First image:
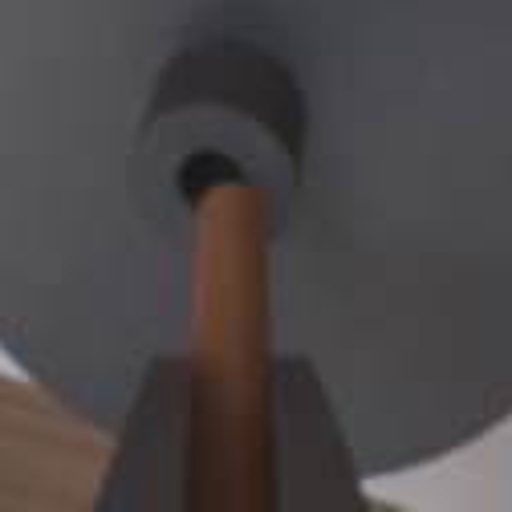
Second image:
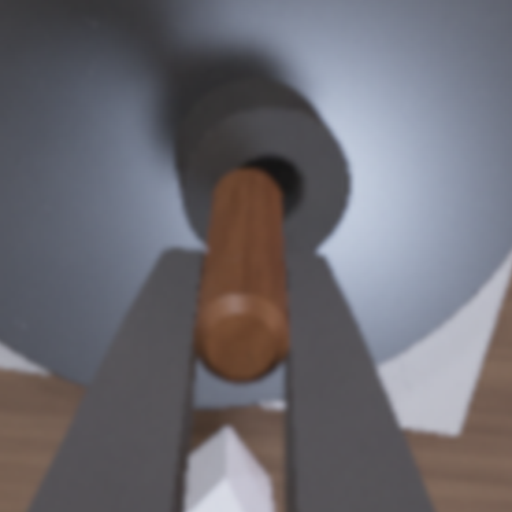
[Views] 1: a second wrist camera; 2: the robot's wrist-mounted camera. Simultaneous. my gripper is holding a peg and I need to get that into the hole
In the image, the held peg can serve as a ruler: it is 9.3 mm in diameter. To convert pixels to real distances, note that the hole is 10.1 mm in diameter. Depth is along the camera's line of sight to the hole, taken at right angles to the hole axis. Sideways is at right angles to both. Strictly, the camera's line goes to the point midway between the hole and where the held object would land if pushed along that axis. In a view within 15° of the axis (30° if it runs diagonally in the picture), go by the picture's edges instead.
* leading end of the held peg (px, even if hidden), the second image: [246, 198]
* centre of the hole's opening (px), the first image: [211, 185]
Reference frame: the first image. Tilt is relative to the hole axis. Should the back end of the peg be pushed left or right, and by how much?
Left, 9°
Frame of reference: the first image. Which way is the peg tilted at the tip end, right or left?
Left
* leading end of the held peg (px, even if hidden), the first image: [232, 204]
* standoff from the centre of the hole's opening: 3 mm
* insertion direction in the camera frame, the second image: [-0.15, -0.24, 0.96]
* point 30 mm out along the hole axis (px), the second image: [307, 281]
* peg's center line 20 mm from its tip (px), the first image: [232, 332]
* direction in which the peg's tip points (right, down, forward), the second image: [-0.01, -0.16, 0.99]
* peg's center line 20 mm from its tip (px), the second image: [244, 246]
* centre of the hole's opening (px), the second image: [268, 190]
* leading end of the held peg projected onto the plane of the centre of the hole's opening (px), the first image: [236, 188]
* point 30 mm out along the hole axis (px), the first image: [169, 362]
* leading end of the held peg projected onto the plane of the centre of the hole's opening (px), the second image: [243, 190]
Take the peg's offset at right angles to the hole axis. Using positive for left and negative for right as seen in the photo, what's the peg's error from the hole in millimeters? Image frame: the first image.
-3 mm
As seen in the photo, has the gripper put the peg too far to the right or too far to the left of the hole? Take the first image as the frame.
It has put it too far to the right.
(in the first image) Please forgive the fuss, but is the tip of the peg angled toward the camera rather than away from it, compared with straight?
Yes
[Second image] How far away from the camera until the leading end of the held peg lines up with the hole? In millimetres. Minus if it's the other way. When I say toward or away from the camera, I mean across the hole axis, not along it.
1
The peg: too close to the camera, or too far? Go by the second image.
Too close
